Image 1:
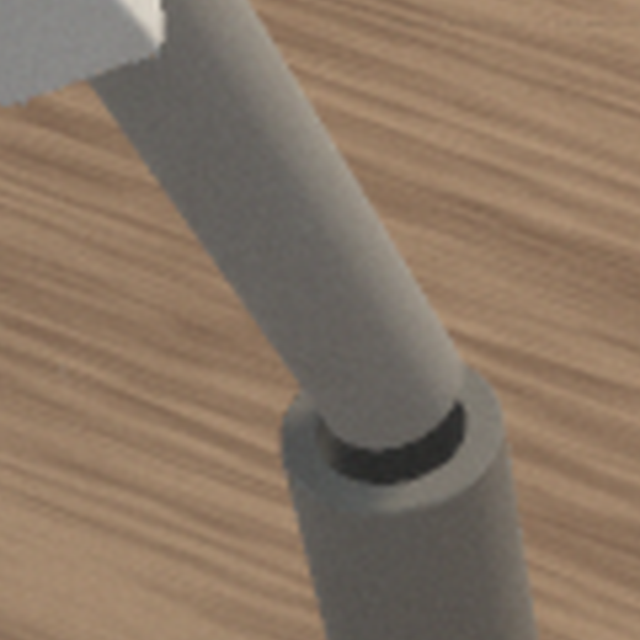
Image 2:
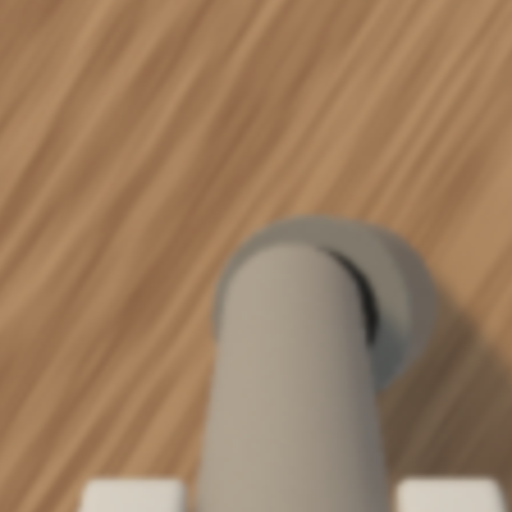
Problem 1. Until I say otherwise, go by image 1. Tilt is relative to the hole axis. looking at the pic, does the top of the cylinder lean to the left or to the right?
left
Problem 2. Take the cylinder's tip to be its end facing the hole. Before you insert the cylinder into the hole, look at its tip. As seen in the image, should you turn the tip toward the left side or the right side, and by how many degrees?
The left side, 14 degrees
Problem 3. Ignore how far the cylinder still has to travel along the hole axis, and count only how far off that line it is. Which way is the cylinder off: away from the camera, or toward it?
away
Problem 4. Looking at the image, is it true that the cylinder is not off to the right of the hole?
No
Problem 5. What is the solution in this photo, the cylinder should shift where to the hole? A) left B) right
A
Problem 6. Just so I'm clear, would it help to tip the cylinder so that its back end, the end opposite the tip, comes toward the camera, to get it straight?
No
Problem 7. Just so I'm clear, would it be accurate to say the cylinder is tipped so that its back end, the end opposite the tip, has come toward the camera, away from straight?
Yes
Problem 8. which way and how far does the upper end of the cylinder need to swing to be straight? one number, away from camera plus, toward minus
+7°
